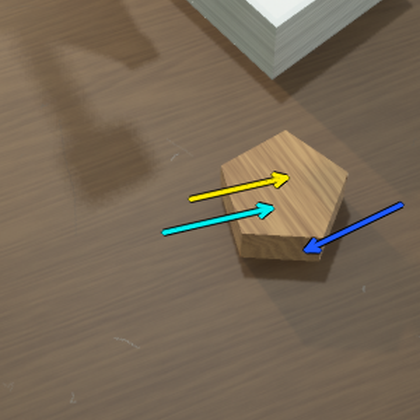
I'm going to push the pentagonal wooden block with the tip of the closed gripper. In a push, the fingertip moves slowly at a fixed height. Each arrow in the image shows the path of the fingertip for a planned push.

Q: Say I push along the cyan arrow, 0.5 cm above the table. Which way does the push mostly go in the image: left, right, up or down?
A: right

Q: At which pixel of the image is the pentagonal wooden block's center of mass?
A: (282, 199)

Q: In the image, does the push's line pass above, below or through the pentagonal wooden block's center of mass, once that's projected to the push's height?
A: Through it

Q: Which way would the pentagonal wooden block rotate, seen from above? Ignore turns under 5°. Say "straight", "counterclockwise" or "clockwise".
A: straight
